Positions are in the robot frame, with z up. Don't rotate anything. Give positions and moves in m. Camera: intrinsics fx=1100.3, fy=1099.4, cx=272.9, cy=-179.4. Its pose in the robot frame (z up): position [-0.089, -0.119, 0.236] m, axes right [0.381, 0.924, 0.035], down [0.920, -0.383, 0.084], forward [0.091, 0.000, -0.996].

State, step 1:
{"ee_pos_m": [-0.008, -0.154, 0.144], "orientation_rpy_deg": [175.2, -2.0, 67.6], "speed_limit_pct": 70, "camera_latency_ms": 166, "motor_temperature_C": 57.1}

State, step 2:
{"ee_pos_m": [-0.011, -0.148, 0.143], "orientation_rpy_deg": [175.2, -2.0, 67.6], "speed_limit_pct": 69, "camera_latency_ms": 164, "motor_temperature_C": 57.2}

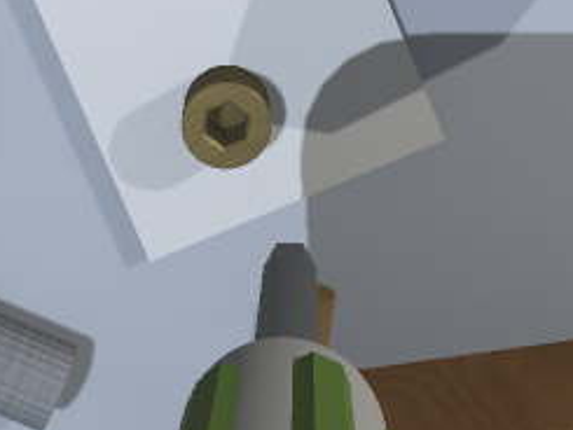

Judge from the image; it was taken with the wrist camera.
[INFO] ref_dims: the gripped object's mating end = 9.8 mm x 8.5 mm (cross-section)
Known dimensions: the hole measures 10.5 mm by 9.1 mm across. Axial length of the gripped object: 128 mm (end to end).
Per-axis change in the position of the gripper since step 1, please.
[-0.003, 0.006, -0.001]
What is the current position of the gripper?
[-0.011, -0.148, 0.143]
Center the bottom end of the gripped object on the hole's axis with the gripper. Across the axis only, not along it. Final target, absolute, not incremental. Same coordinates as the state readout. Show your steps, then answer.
Now at [-0.011, -0.148, 0.143]
Move by [-0.013, -0.008, 0.000]
x: -0.011 - 0.013 = -0.024
y: -0.148 - 0.008 = -0.156
z: 0.143 + 0.000 = 0.143
Final answer: [-0.024, -0.156, 0.143]
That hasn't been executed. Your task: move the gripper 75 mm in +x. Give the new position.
[0.064, -0.148, 0.143]
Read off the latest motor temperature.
57.2 C
